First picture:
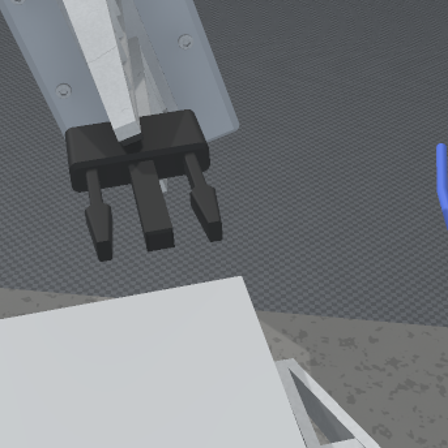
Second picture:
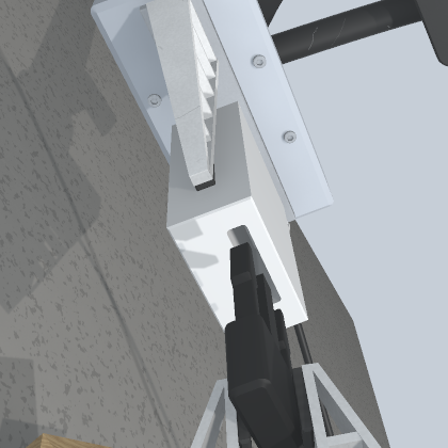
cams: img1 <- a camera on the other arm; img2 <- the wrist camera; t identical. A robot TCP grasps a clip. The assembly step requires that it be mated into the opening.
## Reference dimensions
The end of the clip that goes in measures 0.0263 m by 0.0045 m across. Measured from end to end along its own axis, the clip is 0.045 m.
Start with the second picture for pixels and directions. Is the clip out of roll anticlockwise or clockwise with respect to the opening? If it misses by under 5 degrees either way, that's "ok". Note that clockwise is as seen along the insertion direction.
ok

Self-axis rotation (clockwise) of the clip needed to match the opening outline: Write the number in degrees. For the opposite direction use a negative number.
0

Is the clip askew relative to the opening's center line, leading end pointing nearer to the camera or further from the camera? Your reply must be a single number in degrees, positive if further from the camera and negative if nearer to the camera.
0

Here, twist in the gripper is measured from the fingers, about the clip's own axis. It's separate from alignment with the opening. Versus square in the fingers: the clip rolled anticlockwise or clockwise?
anticlockwise

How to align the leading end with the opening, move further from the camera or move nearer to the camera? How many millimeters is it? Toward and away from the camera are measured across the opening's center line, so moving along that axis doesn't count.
further, 9.4 mm

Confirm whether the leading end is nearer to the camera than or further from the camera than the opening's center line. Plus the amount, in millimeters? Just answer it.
nearer, 9.4 mm
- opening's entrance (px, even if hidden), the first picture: (125, 327)
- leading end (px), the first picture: (160, 241)
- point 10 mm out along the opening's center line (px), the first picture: (118, 289)
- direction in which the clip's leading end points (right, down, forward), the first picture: [0.19, 0.43, -0.88]
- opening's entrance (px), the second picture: (254, 267)
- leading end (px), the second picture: (257, 283)
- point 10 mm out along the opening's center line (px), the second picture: (258, 291)
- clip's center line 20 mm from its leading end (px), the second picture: (265, 344)
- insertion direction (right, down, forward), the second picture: [-0.19, -0.45, 0.87]
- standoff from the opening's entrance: 18.7 mm
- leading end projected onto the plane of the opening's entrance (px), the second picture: (251, 237)
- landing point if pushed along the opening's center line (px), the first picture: (177, 306)

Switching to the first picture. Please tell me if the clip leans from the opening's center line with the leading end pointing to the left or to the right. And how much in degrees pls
0 degrees

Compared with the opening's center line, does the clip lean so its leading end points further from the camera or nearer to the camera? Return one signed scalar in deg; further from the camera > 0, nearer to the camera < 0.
0
